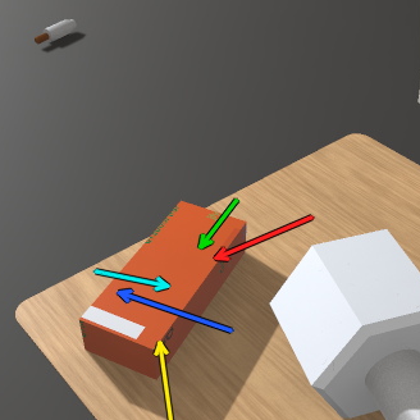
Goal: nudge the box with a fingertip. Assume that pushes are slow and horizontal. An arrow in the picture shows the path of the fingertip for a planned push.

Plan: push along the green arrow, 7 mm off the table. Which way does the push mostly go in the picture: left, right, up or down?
down

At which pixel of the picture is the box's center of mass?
(169, 282)

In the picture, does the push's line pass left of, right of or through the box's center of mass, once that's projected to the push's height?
Through it

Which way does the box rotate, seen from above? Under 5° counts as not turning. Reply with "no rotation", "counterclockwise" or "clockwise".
no rotation
